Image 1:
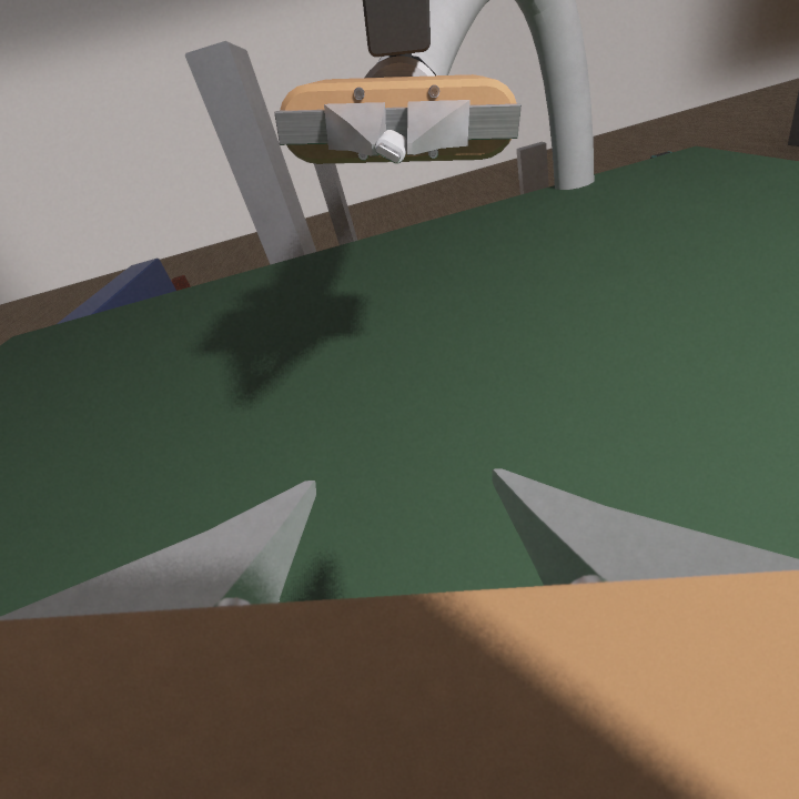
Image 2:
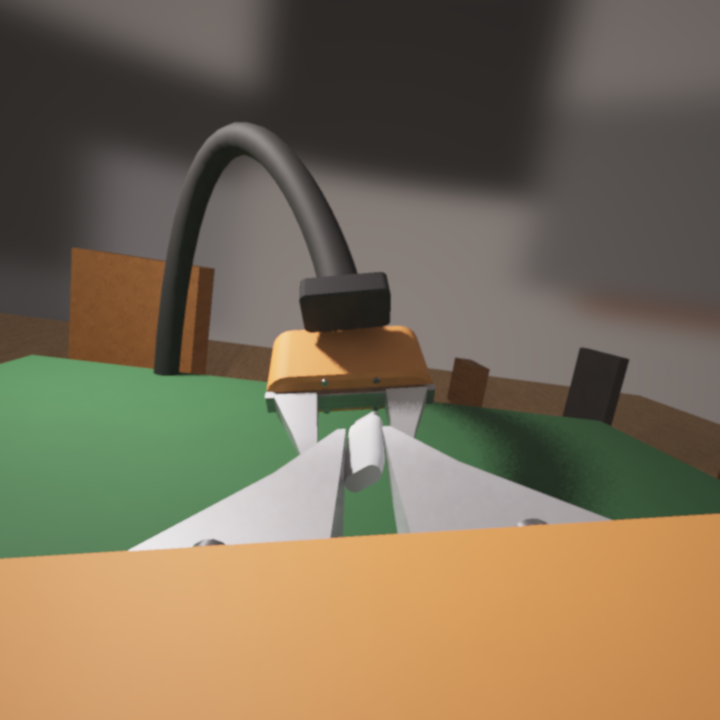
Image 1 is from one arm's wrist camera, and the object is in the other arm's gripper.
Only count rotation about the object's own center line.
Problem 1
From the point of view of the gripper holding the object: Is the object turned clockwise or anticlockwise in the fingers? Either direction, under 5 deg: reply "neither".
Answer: Anticlockwise
